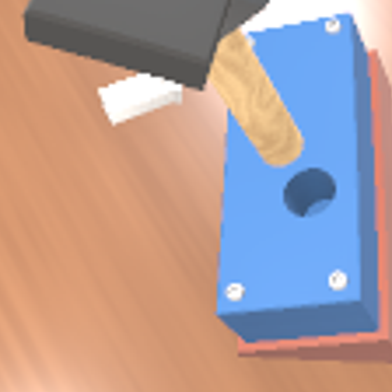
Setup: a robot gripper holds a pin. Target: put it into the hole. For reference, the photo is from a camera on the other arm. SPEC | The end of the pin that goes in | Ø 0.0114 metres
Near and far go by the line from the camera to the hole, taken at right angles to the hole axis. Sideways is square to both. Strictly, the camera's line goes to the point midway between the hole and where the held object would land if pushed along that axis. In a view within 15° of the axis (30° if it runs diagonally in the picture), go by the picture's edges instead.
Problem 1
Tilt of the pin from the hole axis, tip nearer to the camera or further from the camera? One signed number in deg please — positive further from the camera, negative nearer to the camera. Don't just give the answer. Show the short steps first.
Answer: If it were straight, the pin would be seen about 37° from end-on
It's seen about 37° from end-on
Its tail end leans 37 - 37 = 0°
=> 0
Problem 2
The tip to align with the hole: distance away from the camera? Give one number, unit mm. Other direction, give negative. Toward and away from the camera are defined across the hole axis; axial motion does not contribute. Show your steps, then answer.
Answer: Tip at (281, 146), hole at (309, 192)
Gap along the axis ≈ 16.9 mm
Pushed straight in, it lands at (301, 179)
Its miss has a component of 14.5 px further from the camera
Scale that way ≈ 3.13 px/mm
Offset = 14.5 / 3.13 = 4.6 mm
=> -4.6
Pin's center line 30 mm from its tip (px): (238, 77)
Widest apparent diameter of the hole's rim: 55 px
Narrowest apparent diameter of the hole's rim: 46 px
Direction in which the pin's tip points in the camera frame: [0.37, 0.40, 0.84]
